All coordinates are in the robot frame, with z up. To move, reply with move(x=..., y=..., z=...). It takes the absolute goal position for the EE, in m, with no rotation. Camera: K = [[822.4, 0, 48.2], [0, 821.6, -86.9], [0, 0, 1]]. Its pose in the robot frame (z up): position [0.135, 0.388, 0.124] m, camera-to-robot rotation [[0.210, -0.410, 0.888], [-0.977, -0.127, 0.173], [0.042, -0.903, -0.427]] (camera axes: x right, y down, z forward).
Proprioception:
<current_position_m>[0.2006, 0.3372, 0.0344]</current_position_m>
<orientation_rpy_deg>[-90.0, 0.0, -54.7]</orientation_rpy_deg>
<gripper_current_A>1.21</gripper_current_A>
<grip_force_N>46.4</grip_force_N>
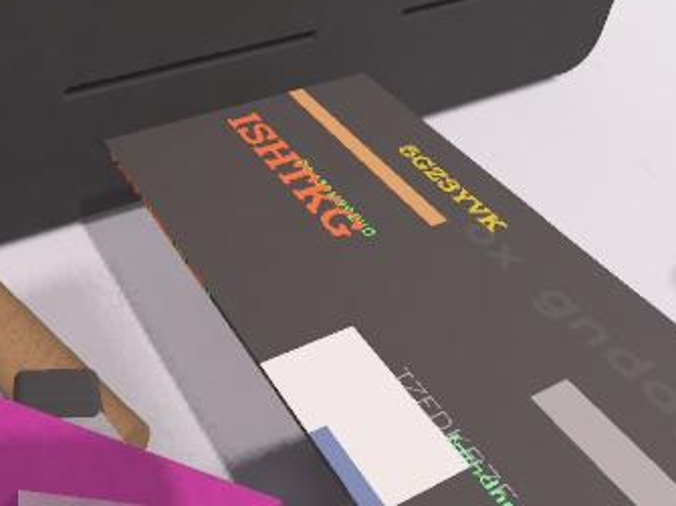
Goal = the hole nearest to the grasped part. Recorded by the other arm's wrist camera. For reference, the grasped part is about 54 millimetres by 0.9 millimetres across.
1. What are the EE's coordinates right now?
[0.2006, 0.3372, 0.0344]
